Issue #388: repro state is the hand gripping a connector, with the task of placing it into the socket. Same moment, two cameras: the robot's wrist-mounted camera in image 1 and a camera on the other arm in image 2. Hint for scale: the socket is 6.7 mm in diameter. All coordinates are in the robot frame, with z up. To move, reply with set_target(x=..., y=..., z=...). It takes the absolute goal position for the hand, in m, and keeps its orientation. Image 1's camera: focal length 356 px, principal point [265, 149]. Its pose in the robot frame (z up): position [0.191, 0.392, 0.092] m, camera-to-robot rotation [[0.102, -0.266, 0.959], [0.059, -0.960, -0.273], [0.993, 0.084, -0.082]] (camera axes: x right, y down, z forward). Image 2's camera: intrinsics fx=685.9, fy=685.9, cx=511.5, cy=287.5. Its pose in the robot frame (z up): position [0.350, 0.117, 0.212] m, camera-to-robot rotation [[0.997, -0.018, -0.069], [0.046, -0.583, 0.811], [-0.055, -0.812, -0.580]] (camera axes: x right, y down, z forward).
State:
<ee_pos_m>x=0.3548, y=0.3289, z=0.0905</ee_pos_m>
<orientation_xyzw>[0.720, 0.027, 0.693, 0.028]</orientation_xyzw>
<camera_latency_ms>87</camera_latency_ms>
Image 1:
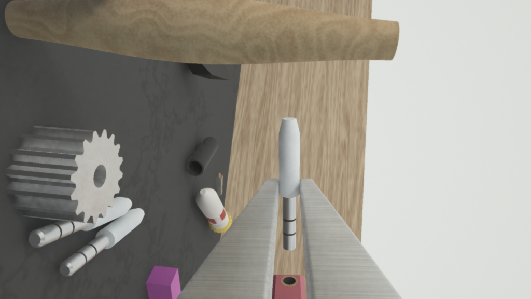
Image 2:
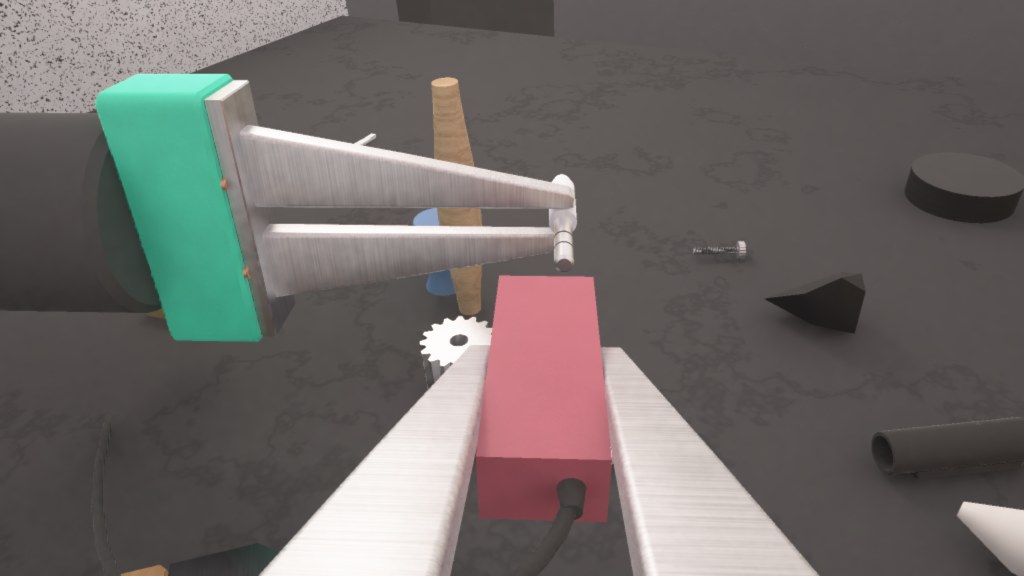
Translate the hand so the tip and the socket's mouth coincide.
set_target(x=0.3548, y=0.3102, z=0.0920)
